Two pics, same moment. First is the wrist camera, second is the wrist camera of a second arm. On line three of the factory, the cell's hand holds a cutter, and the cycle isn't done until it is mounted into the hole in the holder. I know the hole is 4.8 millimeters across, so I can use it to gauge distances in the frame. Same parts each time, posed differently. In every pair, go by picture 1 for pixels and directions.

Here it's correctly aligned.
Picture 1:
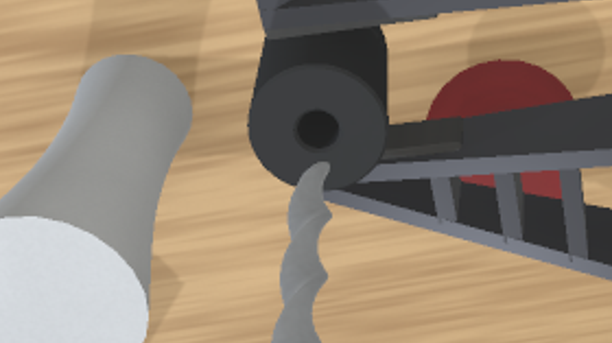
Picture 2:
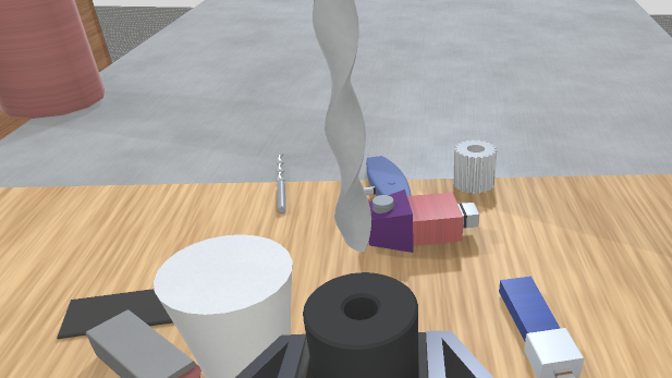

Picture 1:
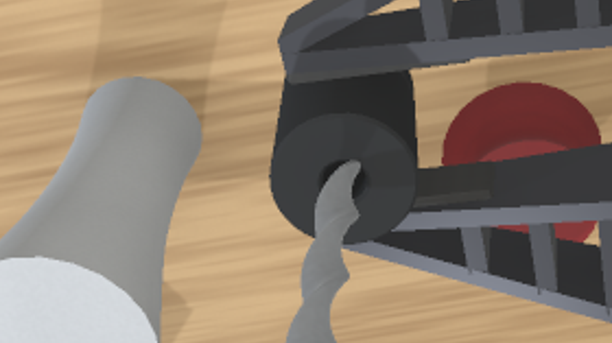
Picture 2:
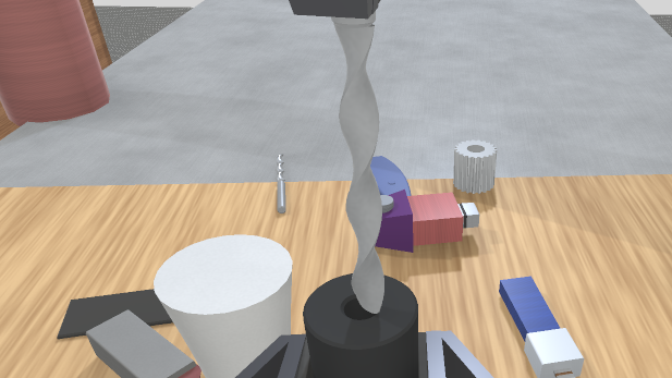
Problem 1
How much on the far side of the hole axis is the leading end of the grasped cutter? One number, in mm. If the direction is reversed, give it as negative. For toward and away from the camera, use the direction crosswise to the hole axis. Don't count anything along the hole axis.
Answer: -1.2
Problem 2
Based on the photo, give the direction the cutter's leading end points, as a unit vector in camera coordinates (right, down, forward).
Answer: [0.02, -0.56, 0.83]

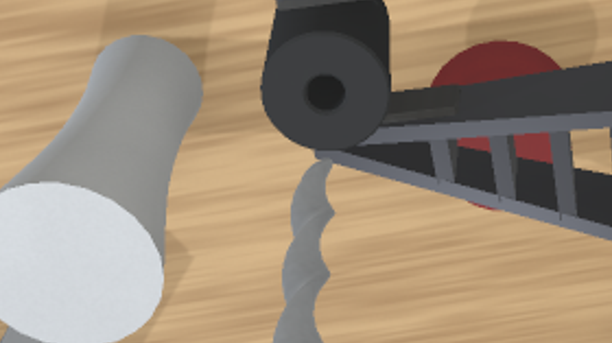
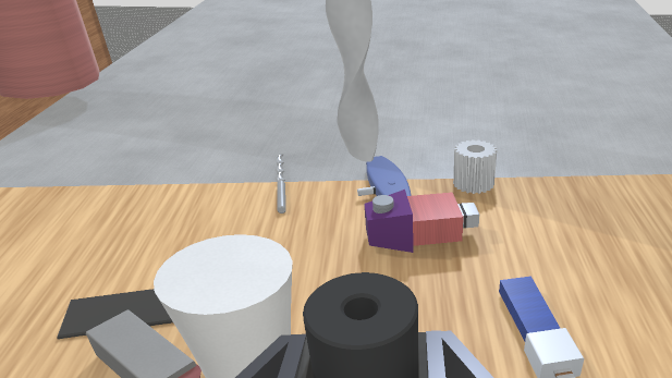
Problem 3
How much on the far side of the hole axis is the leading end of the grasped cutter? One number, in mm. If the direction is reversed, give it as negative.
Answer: -1.5
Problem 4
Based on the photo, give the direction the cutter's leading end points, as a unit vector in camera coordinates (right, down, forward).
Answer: [-0.04, -0.57, 0.82]

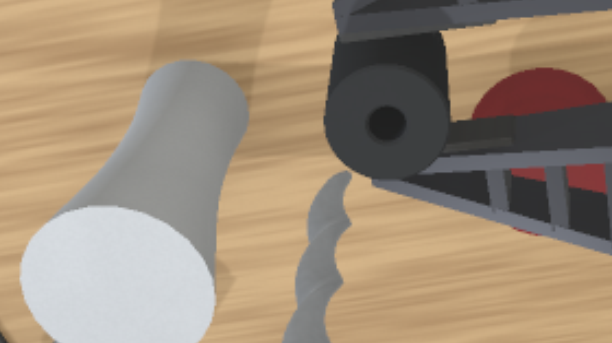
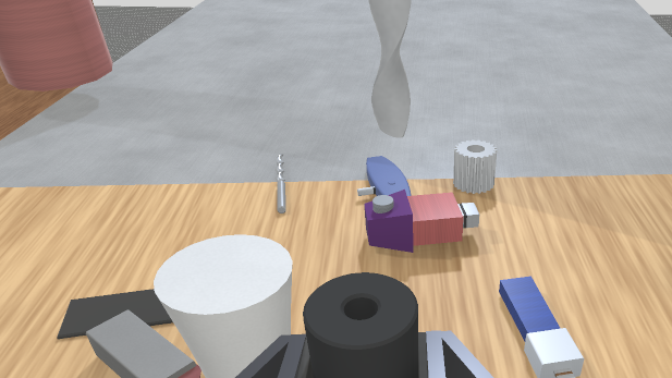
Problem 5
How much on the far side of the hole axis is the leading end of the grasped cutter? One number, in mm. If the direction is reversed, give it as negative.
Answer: -3.7
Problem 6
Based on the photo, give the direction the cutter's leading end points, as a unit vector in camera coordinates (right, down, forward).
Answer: [0.00, -0.53, 0.85]

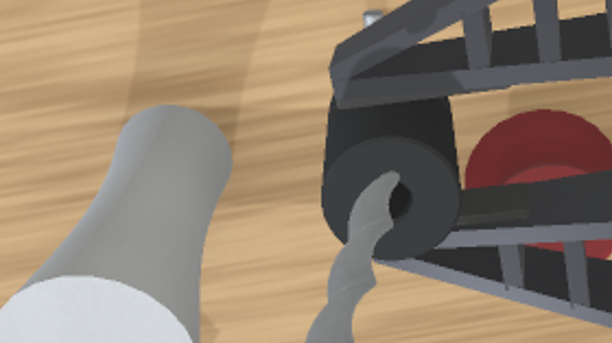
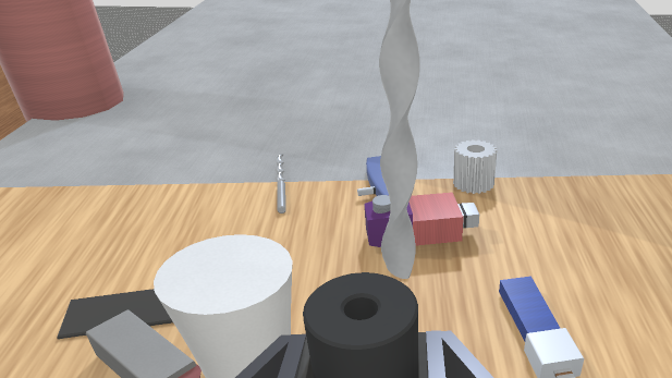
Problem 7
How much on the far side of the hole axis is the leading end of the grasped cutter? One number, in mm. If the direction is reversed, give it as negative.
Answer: -5.3
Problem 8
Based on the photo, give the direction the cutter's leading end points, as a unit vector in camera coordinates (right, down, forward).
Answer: [0.10, -0.53, 0.84]

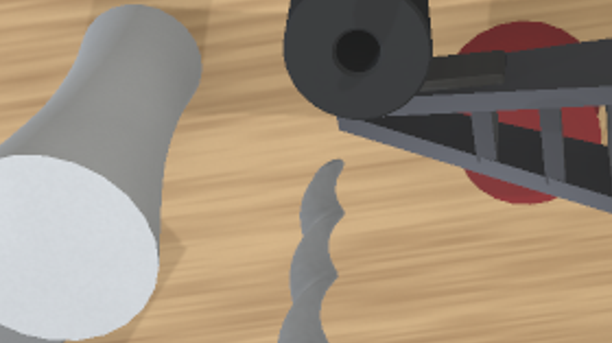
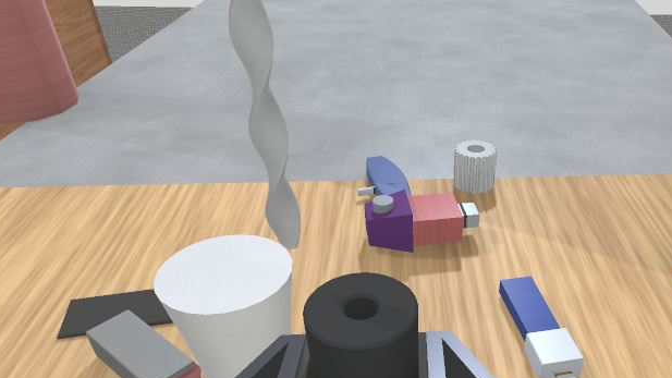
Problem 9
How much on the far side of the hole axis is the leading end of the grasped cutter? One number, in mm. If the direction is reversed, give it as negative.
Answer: 10.7
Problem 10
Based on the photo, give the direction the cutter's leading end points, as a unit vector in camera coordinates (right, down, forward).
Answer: [-0.02, -0.56, 0.83]
